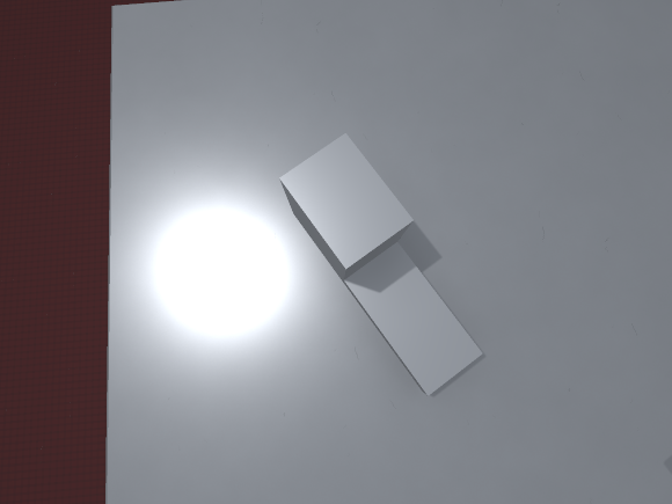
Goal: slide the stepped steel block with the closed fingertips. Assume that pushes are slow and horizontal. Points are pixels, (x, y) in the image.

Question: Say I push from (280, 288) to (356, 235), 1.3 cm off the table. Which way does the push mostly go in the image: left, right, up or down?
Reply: right

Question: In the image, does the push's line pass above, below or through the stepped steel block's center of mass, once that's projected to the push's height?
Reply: Above it

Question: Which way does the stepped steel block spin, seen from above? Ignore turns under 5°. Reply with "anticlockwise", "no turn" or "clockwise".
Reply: clockwise
